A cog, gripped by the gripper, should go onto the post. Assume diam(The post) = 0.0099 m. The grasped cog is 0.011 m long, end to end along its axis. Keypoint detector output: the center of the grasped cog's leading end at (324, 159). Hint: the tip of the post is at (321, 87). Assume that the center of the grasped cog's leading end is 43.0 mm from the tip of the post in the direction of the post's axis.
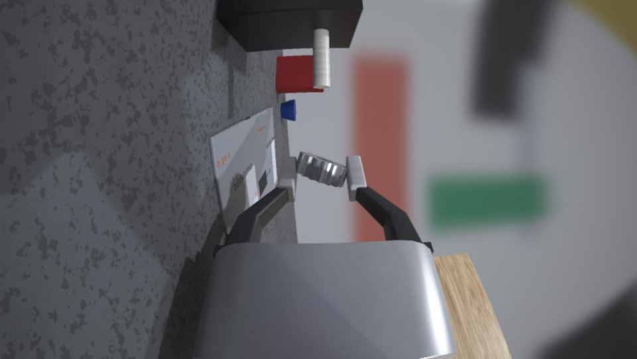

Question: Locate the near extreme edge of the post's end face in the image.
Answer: (321, 85)
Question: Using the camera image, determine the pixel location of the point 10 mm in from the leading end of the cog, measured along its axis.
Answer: (319, 175)
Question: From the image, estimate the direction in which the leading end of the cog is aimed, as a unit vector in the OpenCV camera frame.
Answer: [0.33, -0.93, -0.16]
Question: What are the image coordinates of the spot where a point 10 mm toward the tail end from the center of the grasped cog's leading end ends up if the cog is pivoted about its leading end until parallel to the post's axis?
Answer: (324, 176)
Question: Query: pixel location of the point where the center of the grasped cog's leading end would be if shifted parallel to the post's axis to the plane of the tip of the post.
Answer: (323, 87)
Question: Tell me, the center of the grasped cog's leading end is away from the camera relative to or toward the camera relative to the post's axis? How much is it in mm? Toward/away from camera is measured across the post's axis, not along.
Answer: Unclear from this view: probably between 8.0 mm toward and 5.0 mm away. I'd look again from closer, or from another side.
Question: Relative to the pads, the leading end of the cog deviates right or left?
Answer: Right
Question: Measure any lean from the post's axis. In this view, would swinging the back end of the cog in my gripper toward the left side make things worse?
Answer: Yes
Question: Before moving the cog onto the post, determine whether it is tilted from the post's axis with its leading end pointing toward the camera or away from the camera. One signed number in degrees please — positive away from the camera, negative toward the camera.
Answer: 0.6
